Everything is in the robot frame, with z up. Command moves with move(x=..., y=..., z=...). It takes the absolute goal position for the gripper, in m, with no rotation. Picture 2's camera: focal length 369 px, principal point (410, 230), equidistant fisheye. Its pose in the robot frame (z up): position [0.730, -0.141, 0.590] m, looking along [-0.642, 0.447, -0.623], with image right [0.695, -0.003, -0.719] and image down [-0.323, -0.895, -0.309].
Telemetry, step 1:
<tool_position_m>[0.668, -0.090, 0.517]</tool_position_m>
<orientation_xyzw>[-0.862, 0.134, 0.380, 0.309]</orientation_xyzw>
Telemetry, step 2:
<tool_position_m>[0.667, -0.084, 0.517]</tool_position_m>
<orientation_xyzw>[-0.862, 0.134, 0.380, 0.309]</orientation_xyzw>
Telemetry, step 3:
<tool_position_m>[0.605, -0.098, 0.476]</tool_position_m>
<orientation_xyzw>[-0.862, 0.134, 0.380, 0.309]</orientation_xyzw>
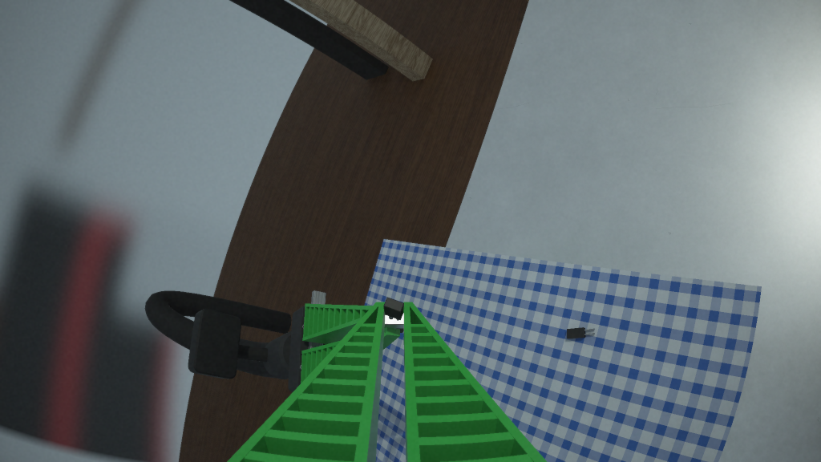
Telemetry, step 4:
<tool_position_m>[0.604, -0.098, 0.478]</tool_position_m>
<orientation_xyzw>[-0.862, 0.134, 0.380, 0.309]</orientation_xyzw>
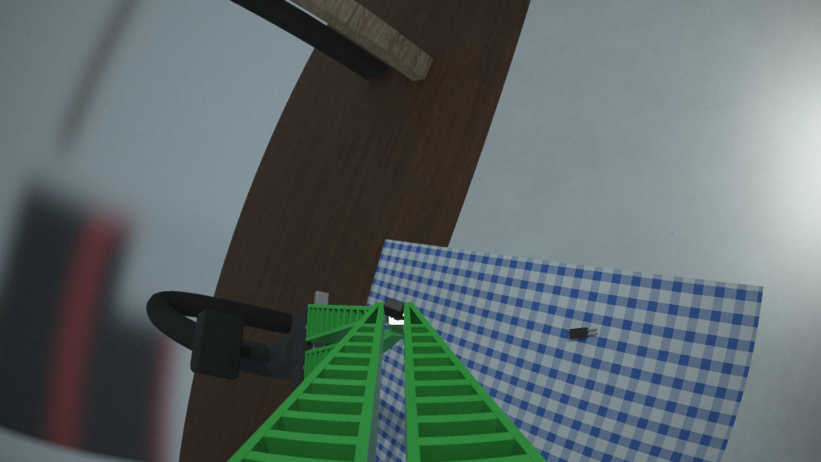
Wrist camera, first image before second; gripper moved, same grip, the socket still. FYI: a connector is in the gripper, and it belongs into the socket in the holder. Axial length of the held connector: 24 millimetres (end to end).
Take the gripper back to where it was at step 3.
move(x=0.605, y=-0.098, z=0.476)

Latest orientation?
[-0.862, 0.134, 0.380, 0.309]
